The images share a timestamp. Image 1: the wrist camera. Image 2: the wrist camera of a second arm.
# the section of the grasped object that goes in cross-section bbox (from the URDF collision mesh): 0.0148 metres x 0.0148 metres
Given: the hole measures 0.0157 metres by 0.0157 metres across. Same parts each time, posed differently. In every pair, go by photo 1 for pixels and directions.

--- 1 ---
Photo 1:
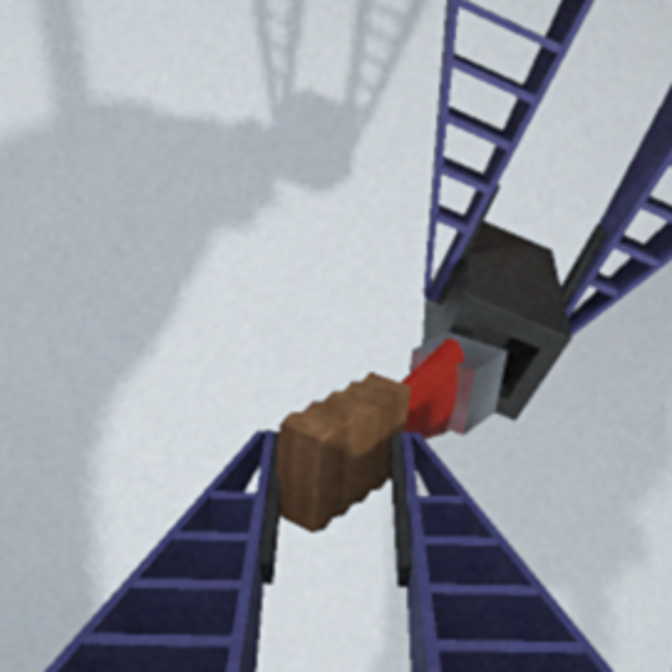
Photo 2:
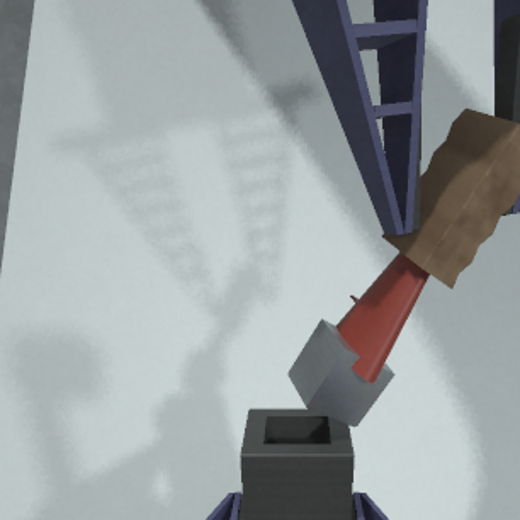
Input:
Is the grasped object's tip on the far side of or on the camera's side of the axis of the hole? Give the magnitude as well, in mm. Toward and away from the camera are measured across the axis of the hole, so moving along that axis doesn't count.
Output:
Camera's side, 2.7 mm
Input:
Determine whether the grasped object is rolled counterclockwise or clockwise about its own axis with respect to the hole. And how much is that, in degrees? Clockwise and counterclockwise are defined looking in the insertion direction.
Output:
Counterclockwise, 20 degrees
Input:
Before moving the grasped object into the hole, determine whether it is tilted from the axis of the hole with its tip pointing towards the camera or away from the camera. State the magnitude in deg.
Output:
Away, 16 degrees
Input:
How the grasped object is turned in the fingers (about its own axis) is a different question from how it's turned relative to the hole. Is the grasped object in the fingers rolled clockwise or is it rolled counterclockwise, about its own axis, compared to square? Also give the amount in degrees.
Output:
Clockwise, 5 degrees
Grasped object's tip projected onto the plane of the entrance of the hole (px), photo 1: (471, 354)
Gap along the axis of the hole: 7.3 mm

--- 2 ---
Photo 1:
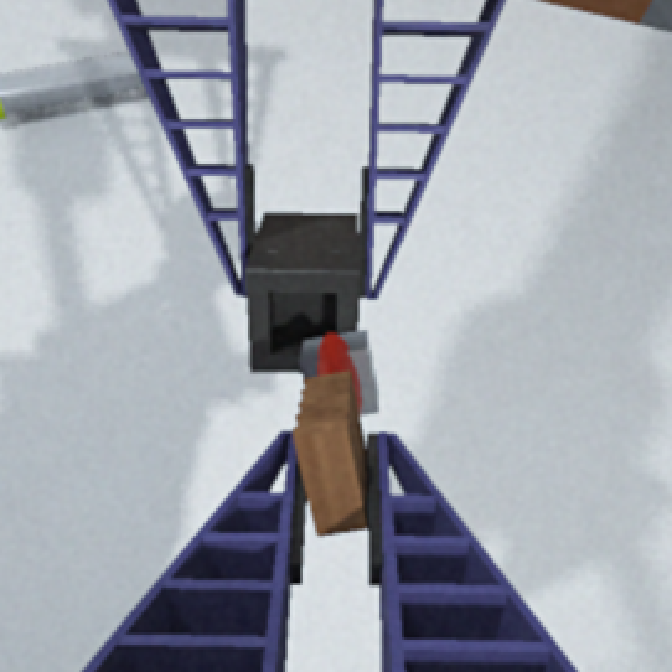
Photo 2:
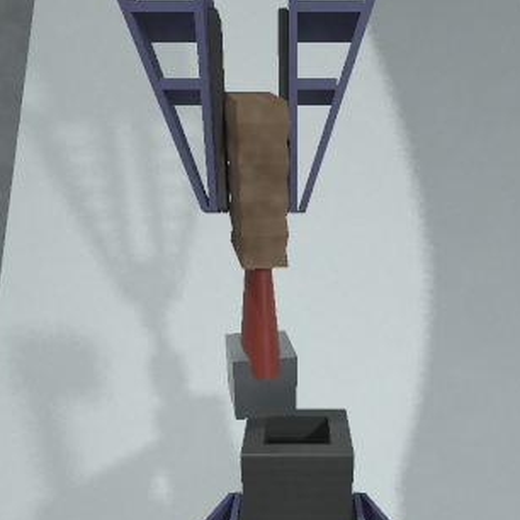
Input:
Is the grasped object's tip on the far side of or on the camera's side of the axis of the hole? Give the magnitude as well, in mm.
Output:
Far side, 7.7 mm
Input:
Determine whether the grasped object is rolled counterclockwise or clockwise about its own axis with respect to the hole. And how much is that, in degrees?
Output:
Counterclockwise, 12 degrees
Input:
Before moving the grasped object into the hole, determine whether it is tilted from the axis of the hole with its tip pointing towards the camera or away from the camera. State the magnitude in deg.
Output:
Away, 8 degrees
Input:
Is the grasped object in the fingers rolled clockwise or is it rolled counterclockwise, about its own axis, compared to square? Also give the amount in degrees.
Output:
Counterclockwise, 12 degrees
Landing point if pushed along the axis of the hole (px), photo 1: (341, 357)
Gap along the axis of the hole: 3.6 mm

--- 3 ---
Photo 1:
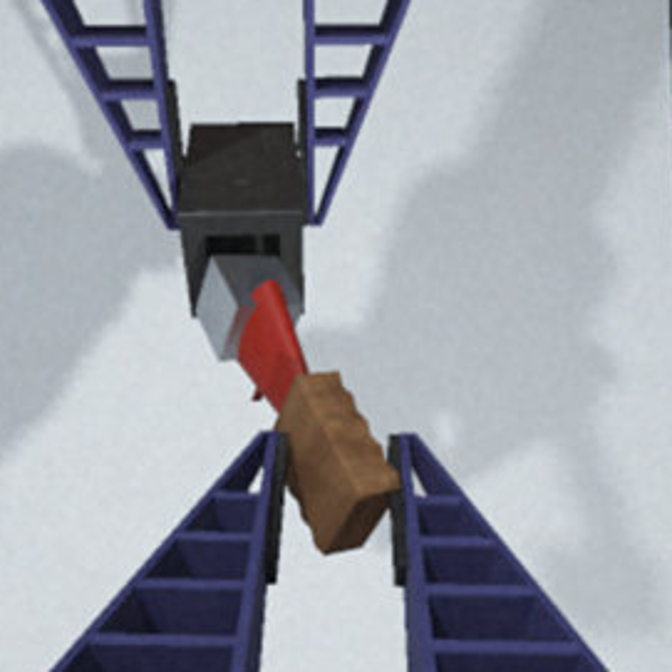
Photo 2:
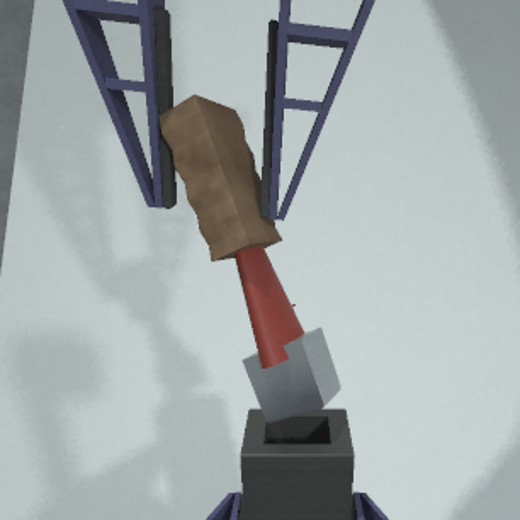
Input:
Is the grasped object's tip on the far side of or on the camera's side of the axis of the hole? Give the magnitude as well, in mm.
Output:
Camera's side, 0.1 mm
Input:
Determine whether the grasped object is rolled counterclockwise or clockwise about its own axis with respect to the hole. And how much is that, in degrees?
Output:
Clockwise, 18 degrees
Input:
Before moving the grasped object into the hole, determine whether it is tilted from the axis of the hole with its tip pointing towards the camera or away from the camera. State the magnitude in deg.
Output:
Towards, 10 degrees
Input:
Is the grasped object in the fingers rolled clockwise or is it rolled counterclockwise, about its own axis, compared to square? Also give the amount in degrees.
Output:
Clockwise, 22 degrees
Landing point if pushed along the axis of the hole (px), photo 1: (235, 267)
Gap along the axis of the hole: 6.2 mm

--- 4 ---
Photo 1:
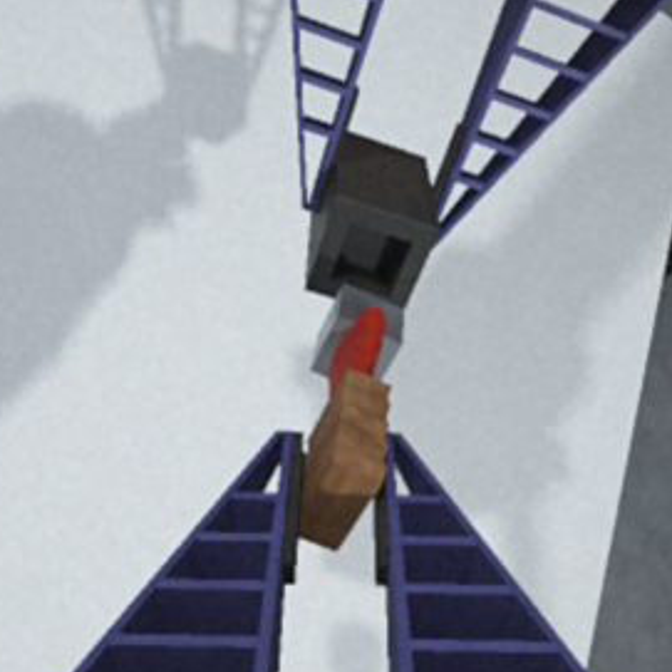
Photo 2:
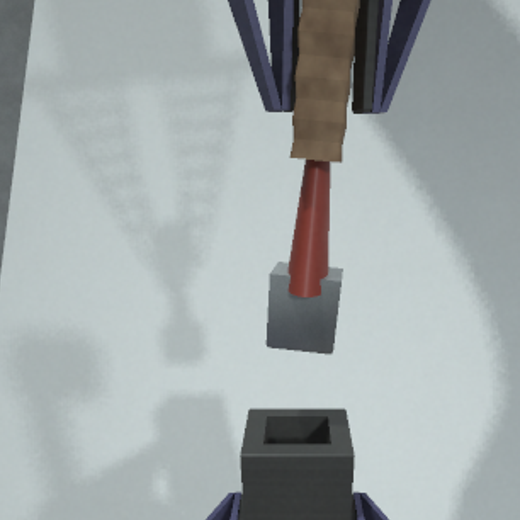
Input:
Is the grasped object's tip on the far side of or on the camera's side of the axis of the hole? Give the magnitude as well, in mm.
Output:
Far side, 4.4 mm
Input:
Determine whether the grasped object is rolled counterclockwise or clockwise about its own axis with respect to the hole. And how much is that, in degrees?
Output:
Clockwise, 5 degrees
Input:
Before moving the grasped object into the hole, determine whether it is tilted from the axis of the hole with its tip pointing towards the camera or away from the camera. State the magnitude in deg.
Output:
Away, 2 degrees
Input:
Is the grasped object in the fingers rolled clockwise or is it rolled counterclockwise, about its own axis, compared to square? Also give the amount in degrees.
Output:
Clockwise, 23 degrees
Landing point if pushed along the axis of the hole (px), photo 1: (359, 278)
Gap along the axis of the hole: 19.9 mm

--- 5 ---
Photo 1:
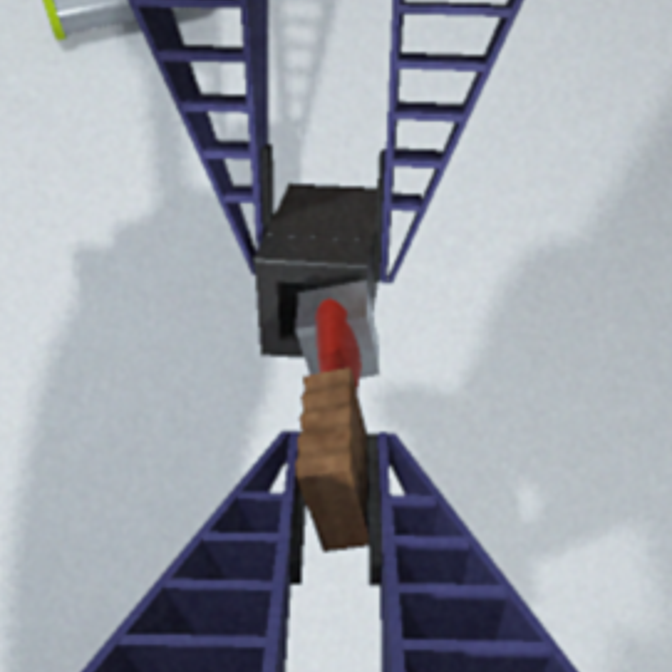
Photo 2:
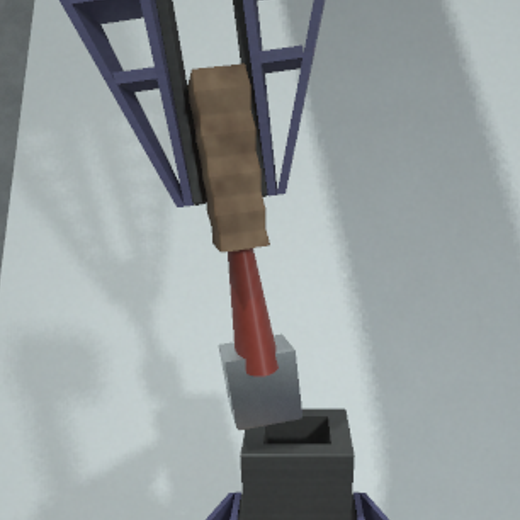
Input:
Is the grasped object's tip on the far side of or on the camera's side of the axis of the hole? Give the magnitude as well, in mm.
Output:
Camera's side, 5.6 mm
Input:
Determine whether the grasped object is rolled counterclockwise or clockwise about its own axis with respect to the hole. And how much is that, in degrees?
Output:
Counterclockwise, 12 degrees
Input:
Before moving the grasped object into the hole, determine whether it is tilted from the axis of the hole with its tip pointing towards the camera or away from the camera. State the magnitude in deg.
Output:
0 degrees
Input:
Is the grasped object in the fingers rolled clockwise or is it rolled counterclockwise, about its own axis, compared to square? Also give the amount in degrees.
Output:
Counterclockwise, 13 degrees
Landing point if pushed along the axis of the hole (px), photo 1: (342, 301)
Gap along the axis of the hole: 6.0 mm
